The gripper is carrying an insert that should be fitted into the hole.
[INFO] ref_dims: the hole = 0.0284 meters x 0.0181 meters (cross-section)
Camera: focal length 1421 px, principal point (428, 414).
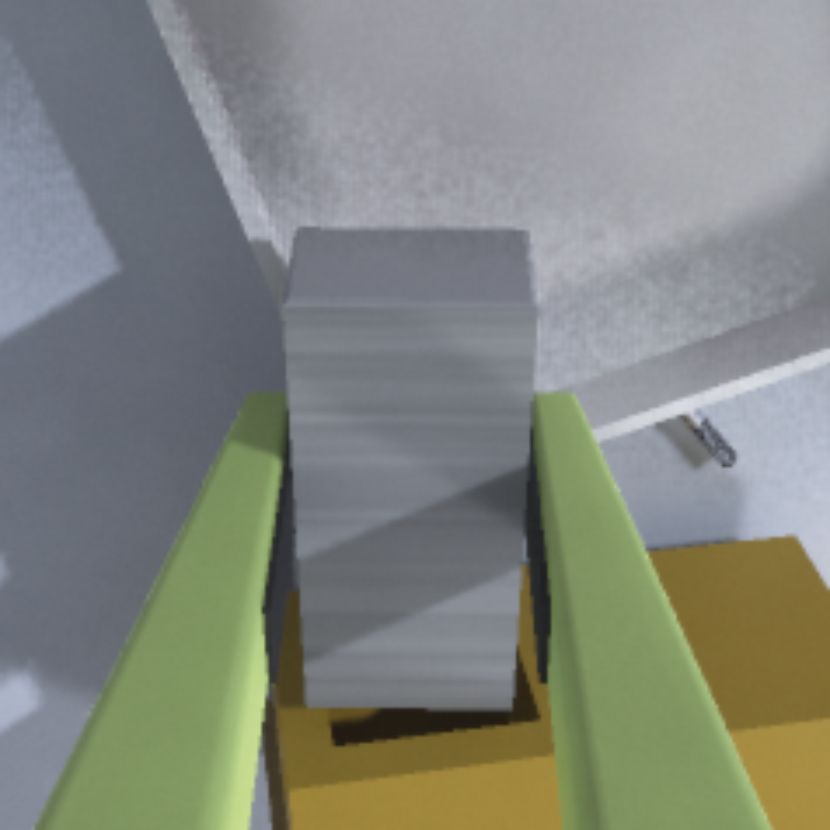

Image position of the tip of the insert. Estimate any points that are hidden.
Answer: (410, 665)
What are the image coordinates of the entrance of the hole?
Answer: (426, 685)
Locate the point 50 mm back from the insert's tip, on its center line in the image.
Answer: (411, 369)
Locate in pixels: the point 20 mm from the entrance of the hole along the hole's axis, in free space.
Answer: (427, 577)
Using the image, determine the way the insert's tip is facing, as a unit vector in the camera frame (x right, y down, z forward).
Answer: [-0.01, 0.81, 0.59]
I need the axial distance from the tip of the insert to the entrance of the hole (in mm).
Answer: 2.1 mm
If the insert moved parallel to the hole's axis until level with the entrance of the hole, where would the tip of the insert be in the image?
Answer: (410, 676)
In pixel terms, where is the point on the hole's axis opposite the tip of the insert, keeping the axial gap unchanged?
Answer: (427, 674)
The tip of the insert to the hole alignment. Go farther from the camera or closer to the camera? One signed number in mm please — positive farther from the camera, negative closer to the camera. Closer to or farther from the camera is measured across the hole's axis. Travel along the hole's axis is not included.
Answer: -1.9
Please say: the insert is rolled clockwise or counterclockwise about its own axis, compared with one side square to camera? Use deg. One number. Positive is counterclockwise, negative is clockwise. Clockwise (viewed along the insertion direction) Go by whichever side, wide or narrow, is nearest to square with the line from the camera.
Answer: -0.5
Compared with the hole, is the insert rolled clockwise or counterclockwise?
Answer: clockwise
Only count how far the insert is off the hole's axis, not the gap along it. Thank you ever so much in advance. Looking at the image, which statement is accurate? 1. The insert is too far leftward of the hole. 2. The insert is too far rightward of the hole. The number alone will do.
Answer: 1
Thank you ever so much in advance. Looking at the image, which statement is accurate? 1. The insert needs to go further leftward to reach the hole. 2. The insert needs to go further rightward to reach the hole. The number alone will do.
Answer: 2
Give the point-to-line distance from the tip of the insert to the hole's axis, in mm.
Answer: 3.0 mm
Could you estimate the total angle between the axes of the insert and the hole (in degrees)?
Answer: 1.6°
